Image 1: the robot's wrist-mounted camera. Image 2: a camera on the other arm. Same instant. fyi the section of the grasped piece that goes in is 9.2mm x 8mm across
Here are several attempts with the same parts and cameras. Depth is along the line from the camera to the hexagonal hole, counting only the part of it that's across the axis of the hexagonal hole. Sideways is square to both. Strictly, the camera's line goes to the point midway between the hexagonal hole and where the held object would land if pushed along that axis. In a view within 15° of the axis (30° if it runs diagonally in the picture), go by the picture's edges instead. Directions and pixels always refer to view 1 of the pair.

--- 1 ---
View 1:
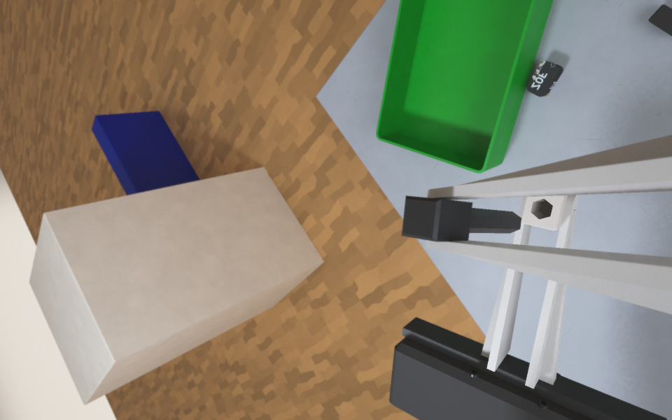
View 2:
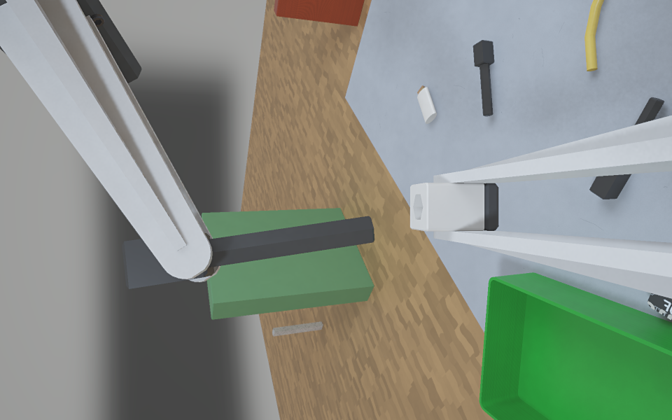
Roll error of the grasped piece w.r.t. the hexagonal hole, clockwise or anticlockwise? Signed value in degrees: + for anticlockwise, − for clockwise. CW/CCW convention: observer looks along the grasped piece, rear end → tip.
7
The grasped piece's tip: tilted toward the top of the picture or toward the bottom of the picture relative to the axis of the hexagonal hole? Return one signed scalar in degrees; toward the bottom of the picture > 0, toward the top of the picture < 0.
4
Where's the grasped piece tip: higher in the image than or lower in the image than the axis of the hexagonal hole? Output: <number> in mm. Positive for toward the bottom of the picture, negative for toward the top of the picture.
5.4
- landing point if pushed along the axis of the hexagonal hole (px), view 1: (522, 220)

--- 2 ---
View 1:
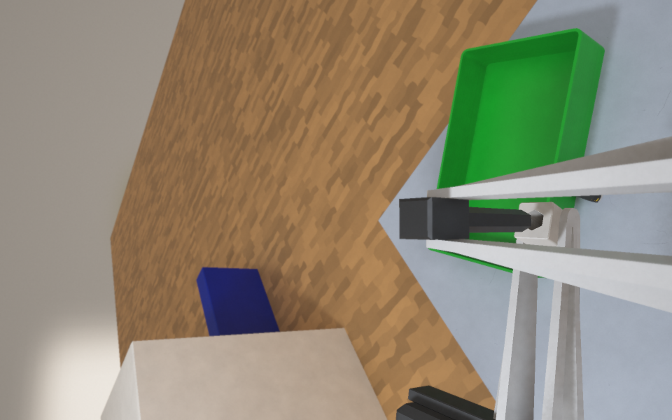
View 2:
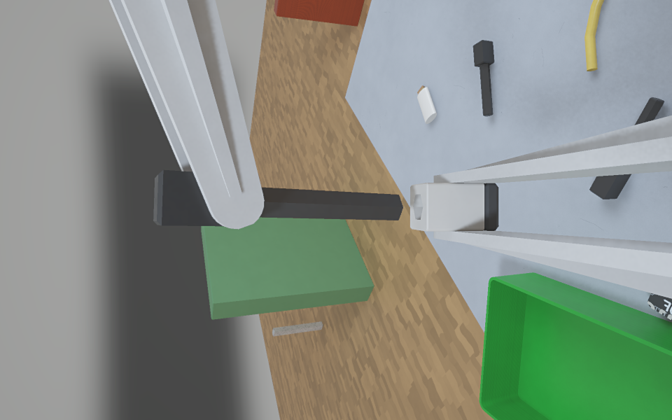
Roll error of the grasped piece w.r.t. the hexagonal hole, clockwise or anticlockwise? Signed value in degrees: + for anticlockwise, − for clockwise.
2
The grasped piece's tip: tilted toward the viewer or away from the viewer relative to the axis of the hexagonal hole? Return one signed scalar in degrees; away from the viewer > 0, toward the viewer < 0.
11
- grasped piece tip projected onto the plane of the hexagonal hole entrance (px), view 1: (531, 226)

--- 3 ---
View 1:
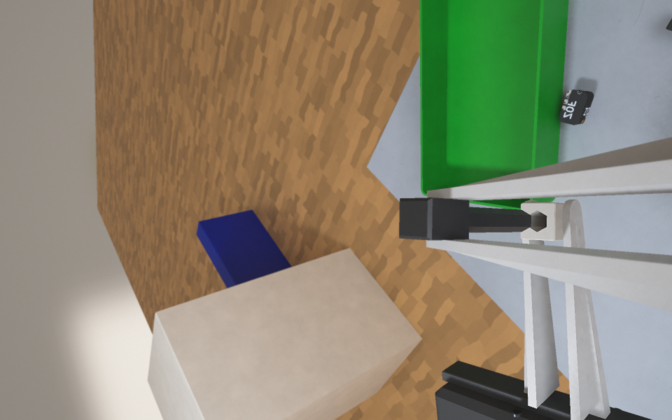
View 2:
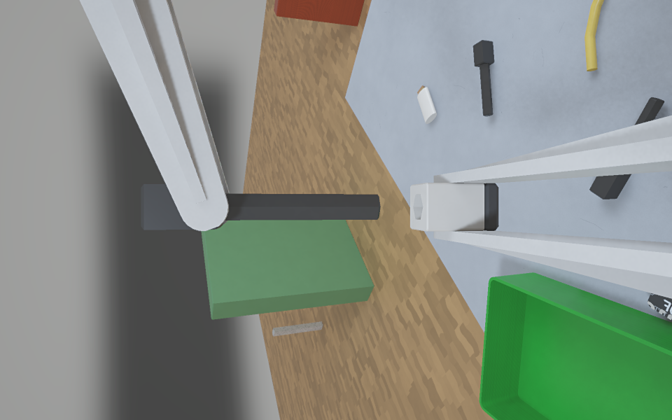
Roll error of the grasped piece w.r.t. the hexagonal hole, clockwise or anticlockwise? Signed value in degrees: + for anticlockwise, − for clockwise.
0
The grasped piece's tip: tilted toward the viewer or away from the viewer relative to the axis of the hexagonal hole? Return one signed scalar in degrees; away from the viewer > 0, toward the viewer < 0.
0
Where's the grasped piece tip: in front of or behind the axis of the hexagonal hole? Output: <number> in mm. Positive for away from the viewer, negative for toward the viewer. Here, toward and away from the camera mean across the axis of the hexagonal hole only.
0.0
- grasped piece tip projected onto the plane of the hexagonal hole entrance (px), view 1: (537, 221)

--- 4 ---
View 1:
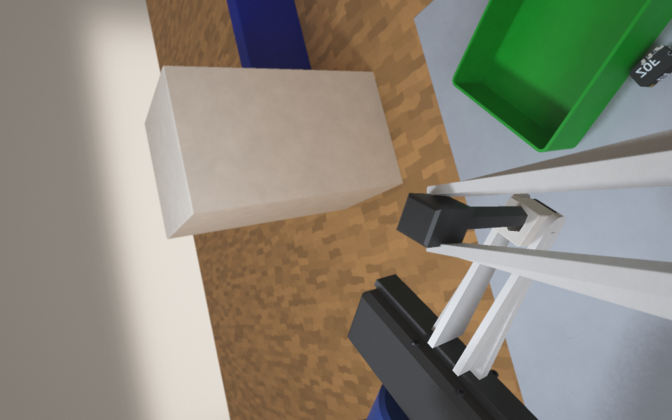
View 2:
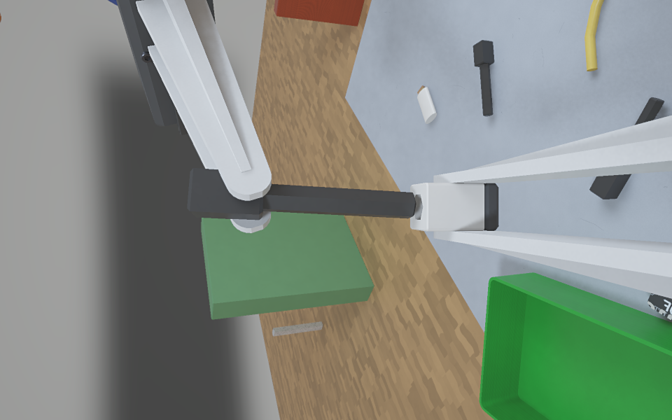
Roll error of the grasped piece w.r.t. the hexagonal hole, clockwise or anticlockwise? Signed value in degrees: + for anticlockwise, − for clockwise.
9
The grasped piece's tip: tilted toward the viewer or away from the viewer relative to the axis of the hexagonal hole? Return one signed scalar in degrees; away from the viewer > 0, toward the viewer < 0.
2
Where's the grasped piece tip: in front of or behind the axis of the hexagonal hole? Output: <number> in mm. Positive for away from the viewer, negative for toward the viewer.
-1.8
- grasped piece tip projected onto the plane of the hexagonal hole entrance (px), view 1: (518, 216)

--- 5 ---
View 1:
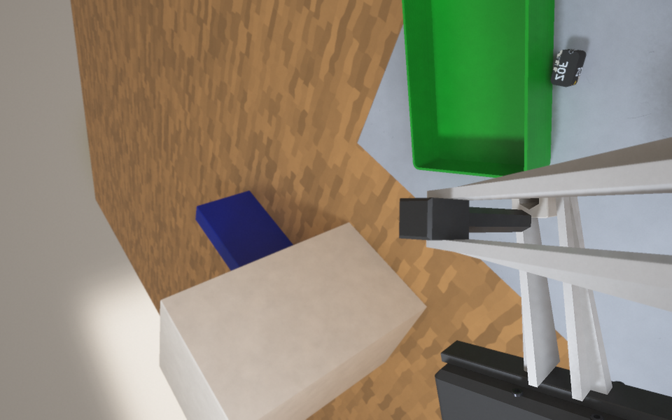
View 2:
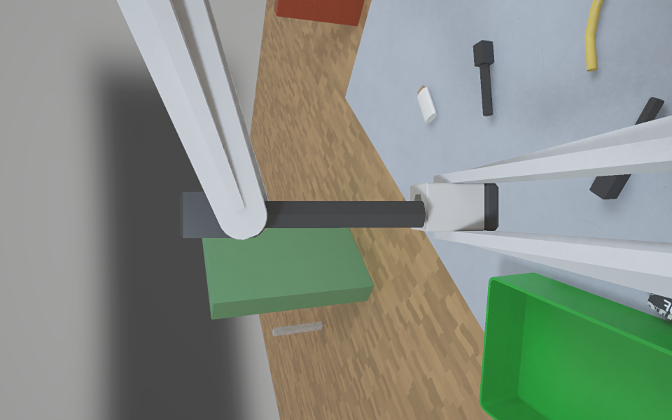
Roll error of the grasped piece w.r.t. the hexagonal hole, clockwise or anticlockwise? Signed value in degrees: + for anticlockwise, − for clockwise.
0
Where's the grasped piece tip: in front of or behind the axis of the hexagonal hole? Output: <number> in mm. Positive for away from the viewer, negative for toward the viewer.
3.4
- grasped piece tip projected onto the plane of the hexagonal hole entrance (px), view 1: (524, 220)

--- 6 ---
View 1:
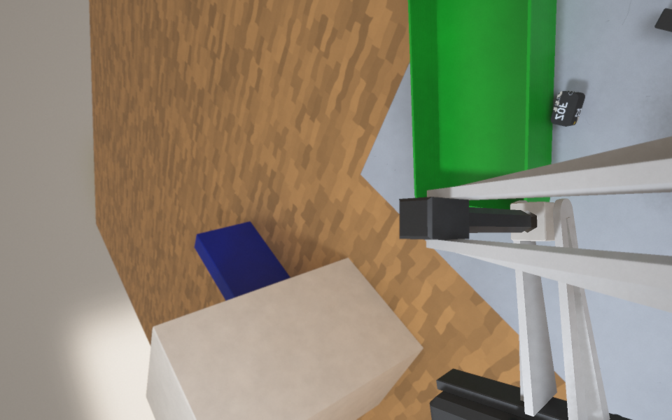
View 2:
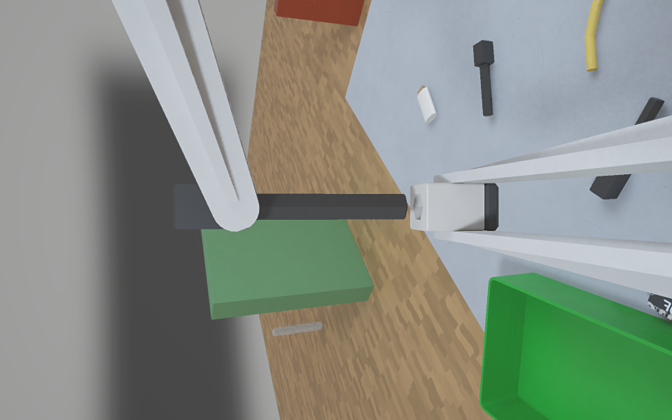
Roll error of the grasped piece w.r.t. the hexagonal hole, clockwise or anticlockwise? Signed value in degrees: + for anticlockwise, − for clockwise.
0
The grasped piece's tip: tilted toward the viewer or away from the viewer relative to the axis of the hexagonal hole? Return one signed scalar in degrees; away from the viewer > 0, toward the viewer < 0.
0
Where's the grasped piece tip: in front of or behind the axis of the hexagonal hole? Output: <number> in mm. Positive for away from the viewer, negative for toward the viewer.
-0.1
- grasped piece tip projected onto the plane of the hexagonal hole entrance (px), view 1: (527, 221)
